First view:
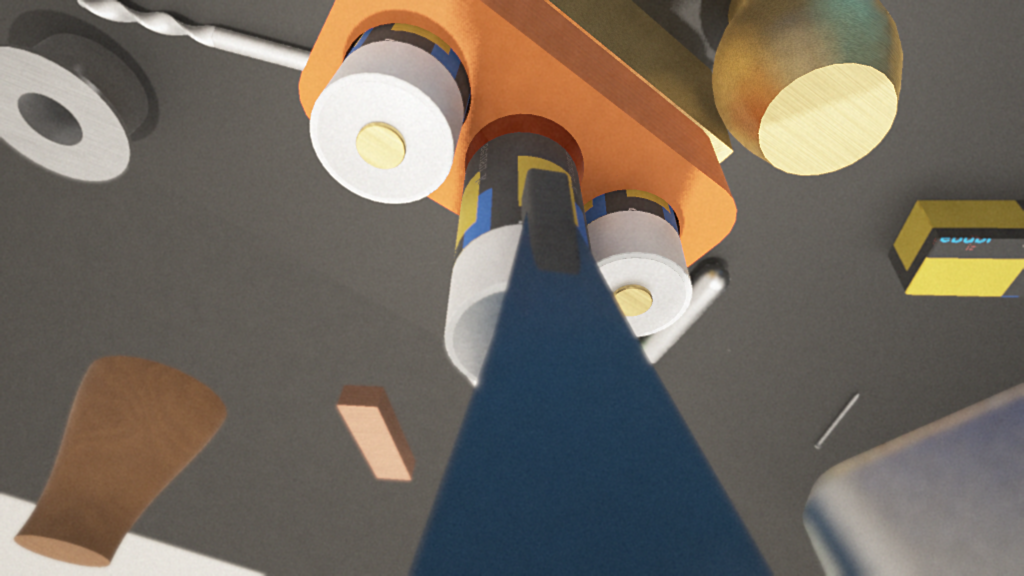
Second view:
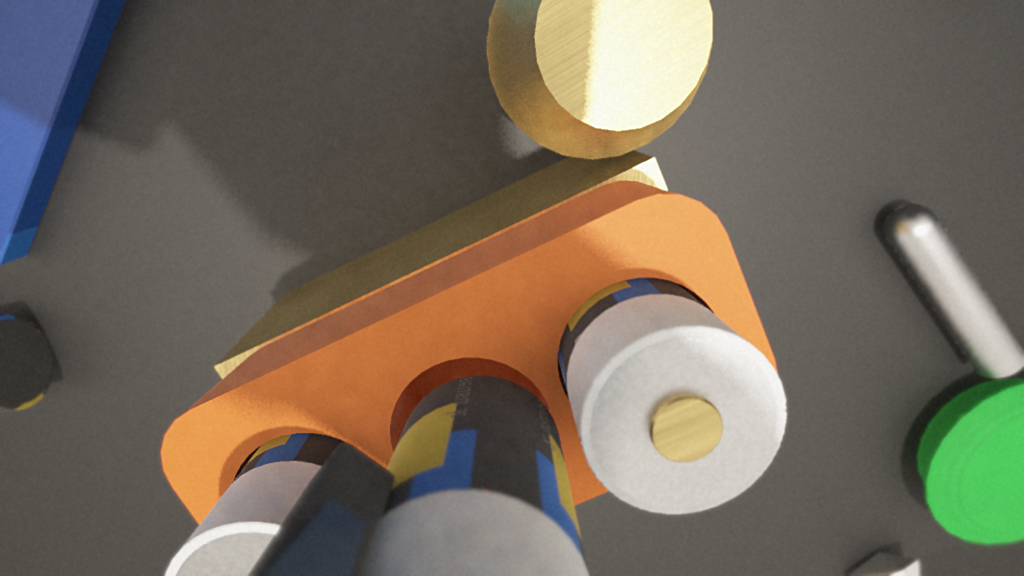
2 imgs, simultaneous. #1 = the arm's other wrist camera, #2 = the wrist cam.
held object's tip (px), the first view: (521, 184)
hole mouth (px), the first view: (524, 169)
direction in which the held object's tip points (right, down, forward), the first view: [0.00, -0.65, 0.76]
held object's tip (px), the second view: (481, 450)
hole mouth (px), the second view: (471, 433)
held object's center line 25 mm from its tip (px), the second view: (472, 545)
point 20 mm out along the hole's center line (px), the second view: (464, 508)
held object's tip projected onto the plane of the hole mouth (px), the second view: (481, 441)
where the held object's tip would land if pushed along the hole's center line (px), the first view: (522, 177)

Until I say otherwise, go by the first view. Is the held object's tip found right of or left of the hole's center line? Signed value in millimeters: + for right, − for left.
-0.3

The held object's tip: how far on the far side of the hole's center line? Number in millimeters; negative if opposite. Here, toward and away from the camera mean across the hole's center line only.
2.1

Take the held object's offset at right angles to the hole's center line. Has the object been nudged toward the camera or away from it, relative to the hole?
Away from it

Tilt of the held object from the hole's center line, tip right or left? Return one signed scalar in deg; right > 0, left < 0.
-3

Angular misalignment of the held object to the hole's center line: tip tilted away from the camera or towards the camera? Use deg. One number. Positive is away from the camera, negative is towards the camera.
3

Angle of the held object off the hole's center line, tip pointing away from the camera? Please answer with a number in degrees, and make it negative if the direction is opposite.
3

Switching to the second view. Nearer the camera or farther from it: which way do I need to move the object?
Nearer the camera.
